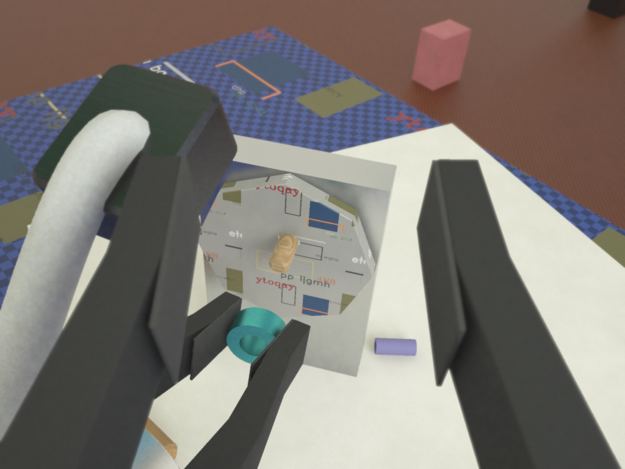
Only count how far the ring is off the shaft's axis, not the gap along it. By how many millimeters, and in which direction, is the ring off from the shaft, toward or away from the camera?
15 mm away from the camera
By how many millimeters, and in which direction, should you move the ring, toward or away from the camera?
15 mm toward the camera
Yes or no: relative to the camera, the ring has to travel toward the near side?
Yes
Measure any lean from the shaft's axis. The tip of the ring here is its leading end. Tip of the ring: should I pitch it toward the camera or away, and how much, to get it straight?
Toward, 4°
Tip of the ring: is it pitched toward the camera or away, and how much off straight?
Away, 4°
